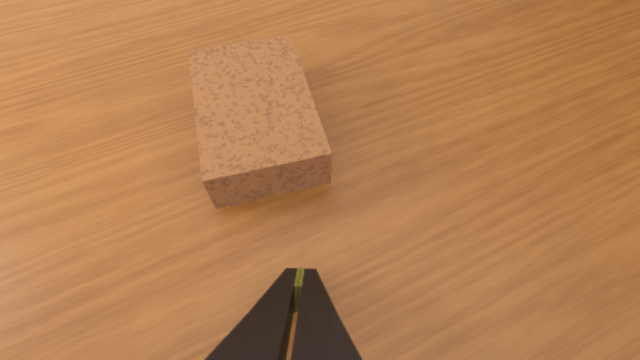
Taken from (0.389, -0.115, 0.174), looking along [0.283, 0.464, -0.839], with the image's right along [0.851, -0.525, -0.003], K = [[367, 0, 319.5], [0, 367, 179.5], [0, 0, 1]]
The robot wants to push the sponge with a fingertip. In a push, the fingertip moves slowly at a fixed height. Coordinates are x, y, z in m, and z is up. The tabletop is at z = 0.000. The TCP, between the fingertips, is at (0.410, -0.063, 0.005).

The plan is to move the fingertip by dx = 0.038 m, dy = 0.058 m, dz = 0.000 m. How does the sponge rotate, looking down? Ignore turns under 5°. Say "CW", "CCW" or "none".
CCW
